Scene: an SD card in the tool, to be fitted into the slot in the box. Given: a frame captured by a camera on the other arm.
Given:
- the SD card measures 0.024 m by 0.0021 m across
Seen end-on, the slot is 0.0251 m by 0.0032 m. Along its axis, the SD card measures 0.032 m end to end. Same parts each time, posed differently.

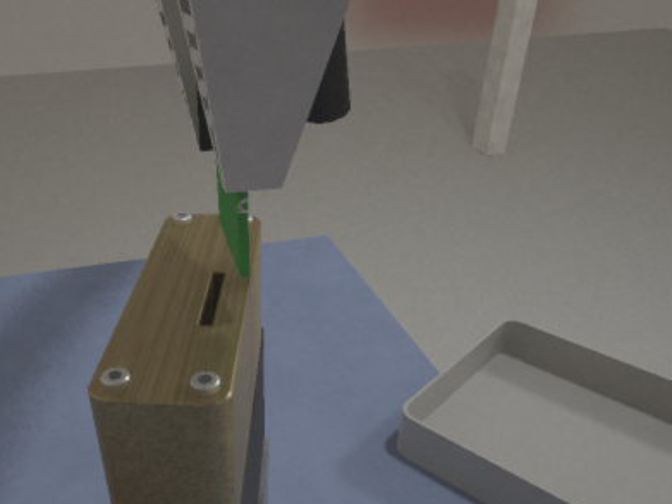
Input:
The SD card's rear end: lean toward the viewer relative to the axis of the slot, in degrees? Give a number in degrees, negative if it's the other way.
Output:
7

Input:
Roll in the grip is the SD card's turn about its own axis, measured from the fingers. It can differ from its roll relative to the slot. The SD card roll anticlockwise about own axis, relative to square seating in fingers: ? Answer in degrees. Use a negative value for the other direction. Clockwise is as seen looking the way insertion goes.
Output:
0
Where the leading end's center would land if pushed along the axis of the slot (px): (235, 294)
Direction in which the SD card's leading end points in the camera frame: [0.02, 0.74, 0.67]

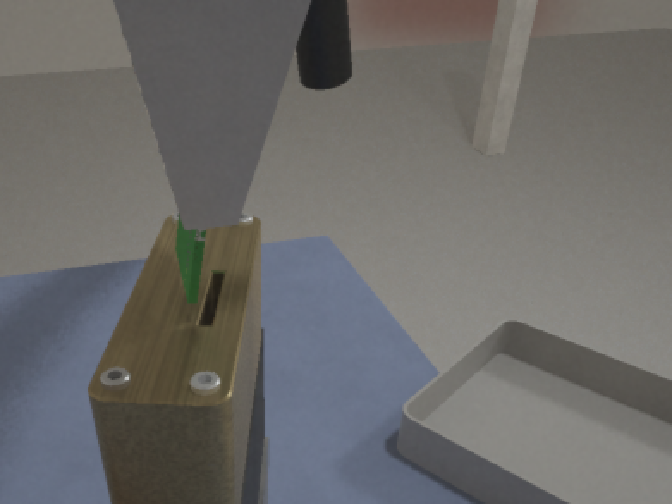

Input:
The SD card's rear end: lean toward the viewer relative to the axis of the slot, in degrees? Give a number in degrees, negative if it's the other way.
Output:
3

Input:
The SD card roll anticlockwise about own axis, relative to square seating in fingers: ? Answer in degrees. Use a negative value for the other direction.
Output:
0
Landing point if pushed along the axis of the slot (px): (187, 294)
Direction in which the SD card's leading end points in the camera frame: [-0.15, 0.78, 0.61]

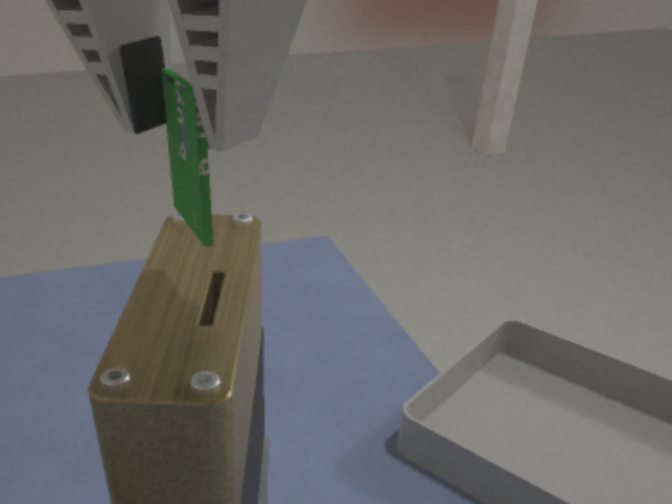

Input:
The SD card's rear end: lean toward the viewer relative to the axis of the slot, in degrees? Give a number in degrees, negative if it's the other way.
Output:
0

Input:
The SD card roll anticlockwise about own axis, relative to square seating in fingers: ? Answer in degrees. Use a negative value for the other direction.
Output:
-27
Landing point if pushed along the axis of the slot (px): (197, 288)
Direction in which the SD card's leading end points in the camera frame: [0.03, 0.82, 0.58]

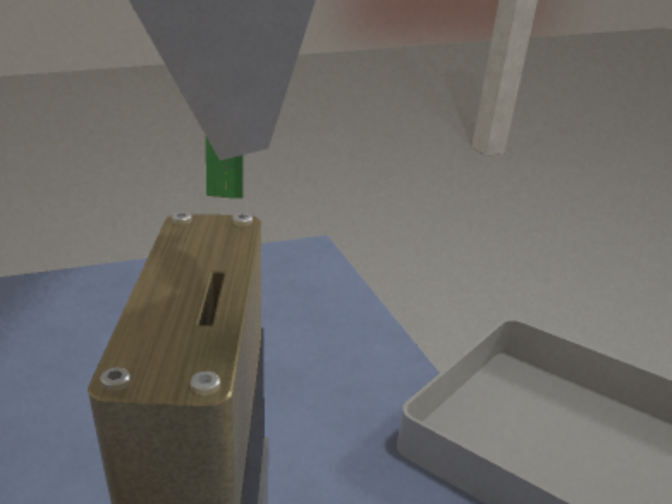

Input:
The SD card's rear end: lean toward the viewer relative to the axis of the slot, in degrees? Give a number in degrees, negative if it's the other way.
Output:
-20

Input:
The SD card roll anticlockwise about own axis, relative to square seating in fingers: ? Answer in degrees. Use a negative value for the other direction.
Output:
3
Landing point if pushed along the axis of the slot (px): (226, 275)
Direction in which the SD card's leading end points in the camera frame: [0.00, 0.97, 0.26]

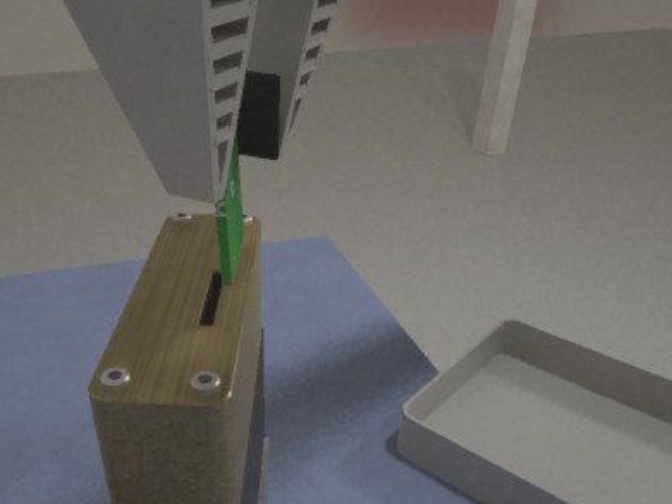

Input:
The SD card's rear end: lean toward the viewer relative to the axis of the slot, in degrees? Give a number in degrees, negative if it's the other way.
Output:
1

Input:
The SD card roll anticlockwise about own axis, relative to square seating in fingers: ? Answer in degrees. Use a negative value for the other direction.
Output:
22
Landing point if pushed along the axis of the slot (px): (234, 297)
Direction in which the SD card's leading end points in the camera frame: [0.06, 0.81, 0.59]
